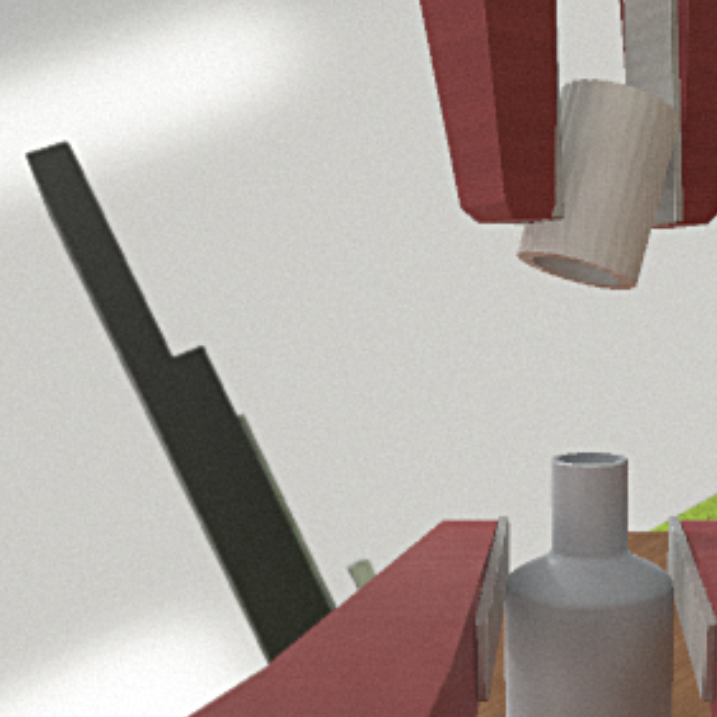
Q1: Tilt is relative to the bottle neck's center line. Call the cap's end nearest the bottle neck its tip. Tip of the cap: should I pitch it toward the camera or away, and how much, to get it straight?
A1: Away, 12°
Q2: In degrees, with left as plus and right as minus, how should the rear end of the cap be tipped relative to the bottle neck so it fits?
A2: +15°
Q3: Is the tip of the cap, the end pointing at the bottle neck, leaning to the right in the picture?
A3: No
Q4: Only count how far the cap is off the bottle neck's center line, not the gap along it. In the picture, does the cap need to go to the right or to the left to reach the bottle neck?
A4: It needs to go to the right.
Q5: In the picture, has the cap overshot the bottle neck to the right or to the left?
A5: It has overshot to the left.
